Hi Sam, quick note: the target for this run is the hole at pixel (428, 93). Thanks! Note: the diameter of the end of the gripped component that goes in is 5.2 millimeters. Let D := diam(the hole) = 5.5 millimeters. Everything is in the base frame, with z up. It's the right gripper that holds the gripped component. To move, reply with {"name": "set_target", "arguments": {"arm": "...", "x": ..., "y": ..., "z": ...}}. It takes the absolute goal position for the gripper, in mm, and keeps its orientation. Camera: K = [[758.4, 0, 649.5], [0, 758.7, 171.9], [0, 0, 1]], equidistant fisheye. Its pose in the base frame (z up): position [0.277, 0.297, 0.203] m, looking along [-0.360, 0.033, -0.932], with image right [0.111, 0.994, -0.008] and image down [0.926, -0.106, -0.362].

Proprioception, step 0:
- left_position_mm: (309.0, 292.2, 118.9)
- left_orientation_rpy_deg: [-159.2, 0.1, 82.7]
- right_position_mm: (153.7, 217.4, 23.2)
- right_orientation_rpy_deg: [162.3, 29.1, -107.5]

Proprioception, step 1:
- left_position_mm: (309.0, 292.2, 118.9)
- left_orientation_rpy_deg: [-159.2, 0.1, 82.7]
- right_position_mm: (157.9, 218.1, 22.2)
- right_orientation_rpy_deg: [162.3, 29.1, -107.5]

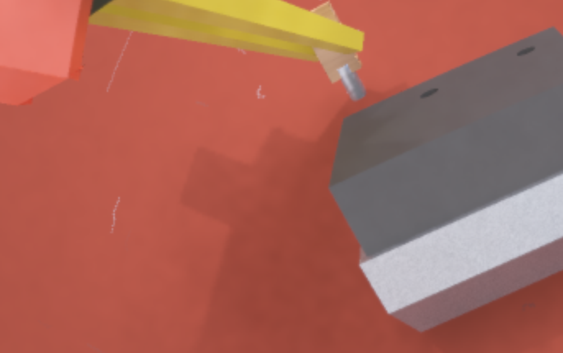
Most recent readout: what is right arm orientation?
[162.3, 29.1, -107.5]

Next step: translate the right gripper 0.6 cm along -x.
{"name": "set_target", "arguments": {"arm": "right", "x": 151.9, "y": 218.1, "z": 22.2}}
